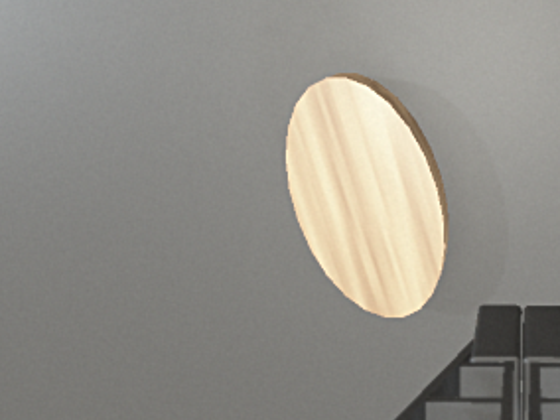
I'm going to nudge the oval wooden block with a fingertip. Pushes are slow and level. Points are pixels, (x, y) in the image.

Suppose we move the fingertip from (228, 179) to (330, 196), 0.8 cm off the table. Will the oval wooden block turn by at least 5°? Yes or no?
No
